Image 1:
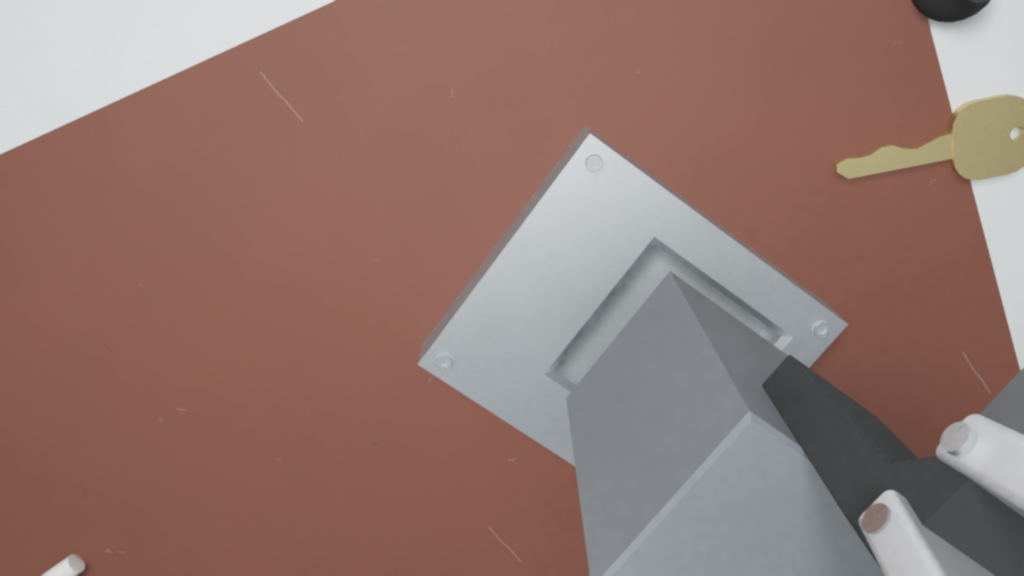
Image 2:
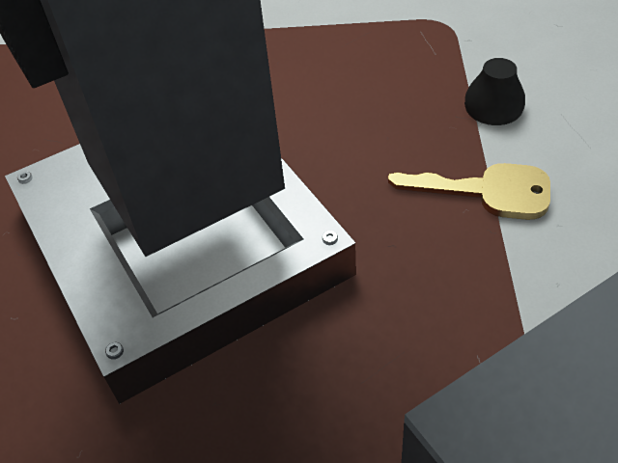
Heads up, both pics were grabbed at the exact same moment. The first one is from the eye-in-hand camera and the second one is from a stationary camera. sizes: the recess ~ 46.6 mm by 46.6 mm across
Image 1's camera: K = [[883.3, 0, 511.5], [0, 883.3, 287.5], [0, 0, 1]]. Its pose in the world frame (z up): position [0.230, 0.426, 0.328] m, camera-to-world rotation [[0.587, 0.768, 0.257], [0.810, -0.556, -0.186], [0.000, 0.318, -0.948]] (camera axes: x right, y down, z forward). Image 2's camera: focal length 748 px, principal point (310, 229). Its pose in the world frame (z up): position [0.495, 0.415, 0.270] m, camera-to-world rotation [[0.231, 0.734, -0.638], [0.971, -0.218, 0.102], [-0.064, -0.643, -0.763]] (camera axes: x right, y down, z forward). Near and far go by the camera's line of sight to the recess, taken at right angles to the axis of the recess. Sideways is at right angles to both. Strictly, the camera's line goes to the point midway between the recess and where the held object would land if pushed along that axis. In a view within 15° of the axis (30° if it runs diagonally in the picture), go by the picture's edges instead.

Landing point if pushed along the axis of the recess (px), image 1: (669, 351)
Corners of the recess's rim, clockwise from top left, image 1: (655, 246), (783, 338), (679, 456), (553, 372)
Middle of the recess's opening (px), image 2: (193, 223)
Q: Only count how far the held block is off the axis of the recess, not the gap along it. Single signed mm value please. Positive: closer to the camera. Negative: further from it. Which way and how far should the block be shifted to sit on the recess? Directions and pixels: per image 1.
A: -1.2
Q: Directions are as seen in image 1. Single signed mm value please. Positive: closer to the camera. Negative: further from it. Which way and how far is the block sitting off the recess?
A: 1.2
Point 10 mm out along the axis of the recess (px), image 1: (674, 370)
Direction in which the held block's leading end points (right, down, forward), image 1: [0.00, -0.32, 0.95]
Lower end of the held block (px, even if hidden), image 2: (184, 177)
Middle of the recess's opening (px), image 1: (668, 355)
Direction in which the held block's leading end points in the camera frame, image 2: [0.06, 0.64, 0.76]
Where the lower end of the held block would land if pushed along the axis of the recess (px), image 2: (196, 220)
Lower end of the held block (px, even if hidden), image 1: (681, 379)
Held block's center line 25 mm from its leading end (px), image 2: (166, 113)
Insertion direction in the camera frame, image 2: [0.06, 0.64, 0.76]
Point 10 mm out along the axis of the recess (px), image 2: (187, 202)
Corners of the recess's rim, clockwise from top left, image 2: (97, 209), (225, 151), (295, 238), (156, 309)
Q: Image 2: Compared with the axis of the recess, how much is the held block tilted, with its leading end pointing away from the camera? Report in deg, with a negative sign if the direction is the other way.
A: 0
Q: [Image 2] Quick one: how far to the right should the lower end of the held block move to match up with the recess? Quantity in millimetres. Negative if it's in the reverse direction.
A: -1.1
